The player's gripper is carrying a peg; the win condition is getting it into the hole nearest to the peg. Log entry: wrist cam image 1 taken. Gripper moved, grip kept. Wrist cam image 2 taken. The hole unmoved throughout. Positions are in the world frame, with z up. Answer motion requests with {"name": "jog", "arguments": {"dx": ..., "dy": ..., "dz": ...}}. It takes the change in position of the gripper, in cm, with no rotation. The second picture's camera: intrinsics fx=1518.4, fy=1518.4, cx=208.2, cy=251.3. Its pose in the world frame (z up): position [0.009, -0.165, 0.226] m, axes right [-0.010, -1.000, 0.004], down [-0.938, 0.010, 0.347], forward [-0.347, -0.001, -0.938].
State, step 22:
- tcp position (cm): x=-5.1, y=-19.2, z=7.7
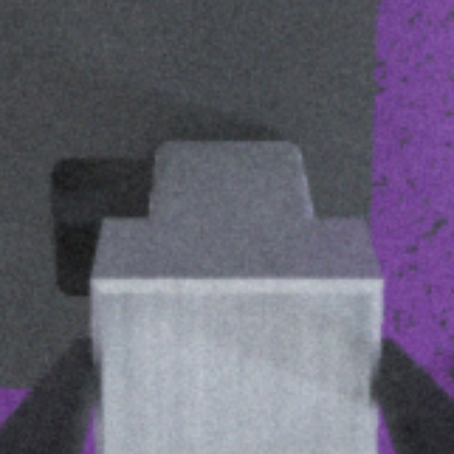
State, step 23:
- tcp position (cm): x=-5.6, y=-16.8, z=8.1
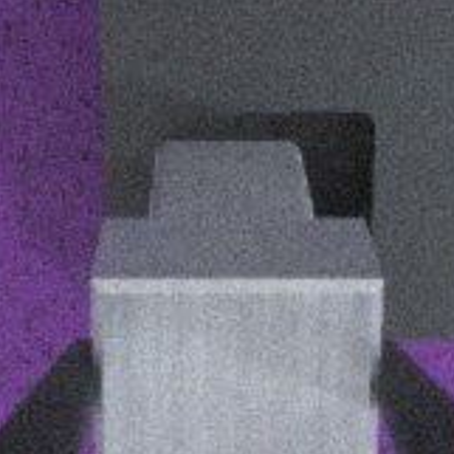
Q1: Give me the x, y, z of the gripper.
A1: x=-5.6, y=-16.8, z=8.1
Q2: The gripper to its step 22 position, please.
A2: {"name": "jog", "arguments": {"dx": 0.5, "dy": -2.4, "dz": -0.4}}
